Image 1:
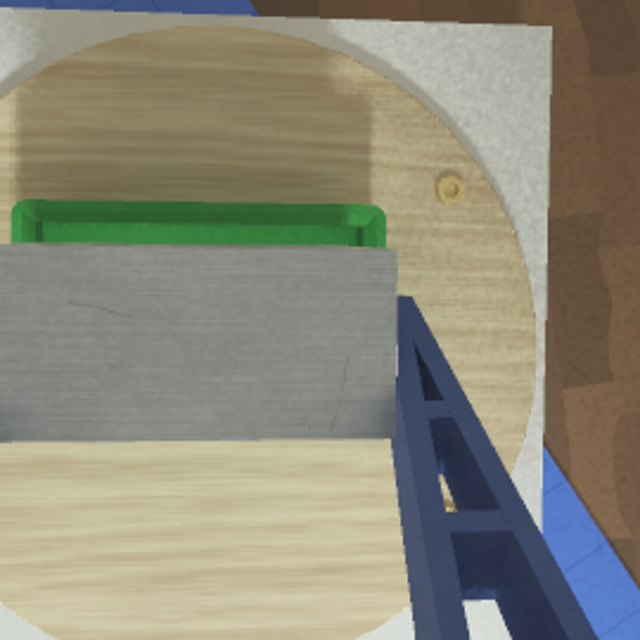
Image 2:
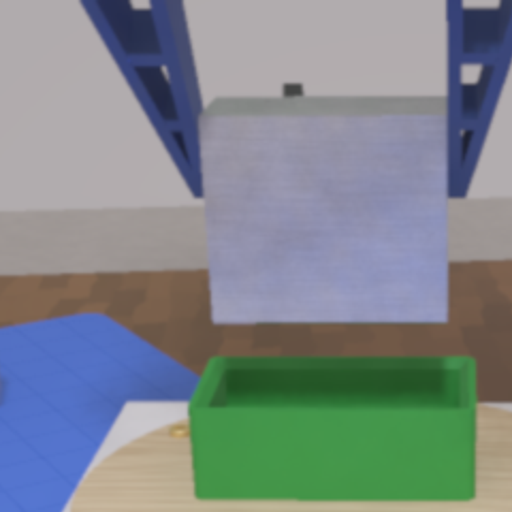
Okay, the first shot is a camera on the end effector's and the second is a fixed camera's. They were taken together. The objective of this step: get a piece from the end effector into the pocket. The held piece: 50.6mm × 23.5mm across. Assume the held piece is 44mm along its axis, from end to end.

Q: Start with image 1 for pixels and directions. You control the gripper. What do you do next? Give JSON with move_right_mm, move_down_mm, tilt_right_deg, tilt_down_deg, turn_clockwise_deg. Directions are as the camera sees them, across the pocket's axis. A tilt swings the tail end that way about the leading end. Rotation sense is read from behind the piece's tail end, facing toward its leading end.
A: {"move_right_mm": 0.1, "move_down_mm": -0.7, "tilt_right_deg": 0, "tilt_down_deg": 0, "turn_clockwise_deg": 0}

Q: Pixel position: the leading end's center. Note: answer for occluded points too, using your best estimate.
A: (199, 319)

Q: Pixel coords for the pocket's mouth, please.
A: (202, 308)

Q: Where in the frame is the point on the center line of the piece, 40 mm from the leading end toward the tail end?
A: (190, 342)

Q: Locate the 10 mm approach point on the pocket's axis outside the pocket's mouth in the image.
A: (200, 311)

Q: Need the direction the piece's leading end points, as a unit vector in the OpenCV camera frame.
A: [-0.12, -0.08, 0.99]

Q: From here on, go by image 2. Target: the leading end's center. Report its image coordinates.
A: (334, 306)

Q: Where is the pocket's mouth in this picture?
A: (337, 382)

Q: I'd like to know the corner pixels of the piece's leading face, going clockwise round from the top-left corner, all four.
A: (228, 291), (447, 291), (447, 322), (213, 322)

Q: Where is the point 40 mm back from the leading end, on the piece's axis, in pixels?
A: (327, 124)

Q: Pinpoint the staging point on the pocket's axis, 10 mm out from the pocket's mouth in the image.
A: (335, 340)

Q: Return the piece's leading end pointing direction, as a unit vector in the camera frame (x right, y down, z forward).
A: [0.01, 0.91, 0.43]

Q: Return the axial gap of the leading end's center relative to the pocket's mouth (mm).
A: 18.1 mm

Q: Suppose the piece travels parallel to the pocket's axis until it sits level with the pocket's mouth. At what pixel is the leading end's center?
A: (336, 383)

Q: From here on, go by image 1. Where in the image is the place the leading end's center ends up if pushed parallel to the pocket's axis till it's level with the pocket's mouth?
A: (201, 312)
